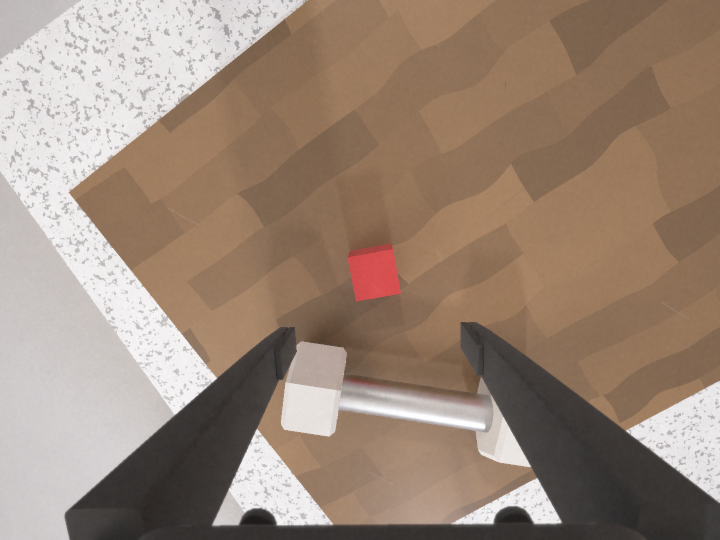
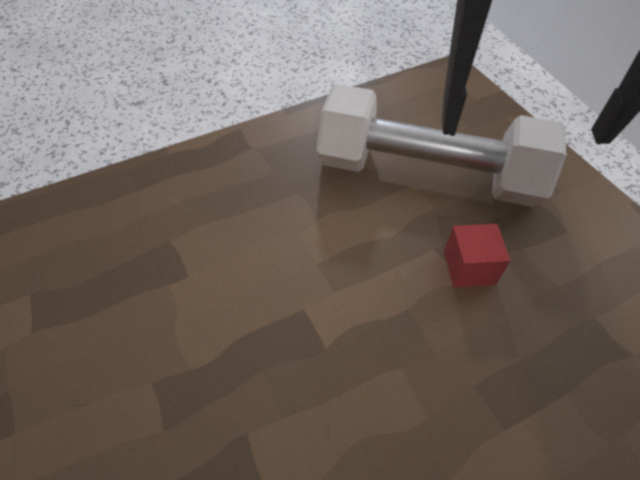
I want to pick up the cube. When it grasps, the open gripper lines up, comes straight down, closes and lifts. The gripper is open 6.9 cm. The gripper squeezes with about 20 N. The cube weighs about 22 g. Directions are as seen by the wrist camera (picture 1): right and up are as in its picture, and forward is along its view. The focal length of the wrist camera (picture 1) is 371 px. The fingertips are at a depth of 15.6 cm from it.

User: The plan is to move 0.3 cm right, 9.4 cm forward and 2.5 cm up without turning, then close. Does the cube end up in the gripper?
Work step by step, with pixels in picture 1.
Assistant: Open fingertips: (324, 276) and (427, 272)
Their height above the table: 1.5 cm
Way in: clear.
The fingers overlap it by 1.5 cm from their tips.
Width at the pads: 3.0 cm
Once gripped, the pads press on it about 10° from head-on.
Weight: about 22 g
Center of mass: (374, 271), 0.2 cm horizontally from the middle of where it's gripped
The pads can hold that.
Answer: Yes
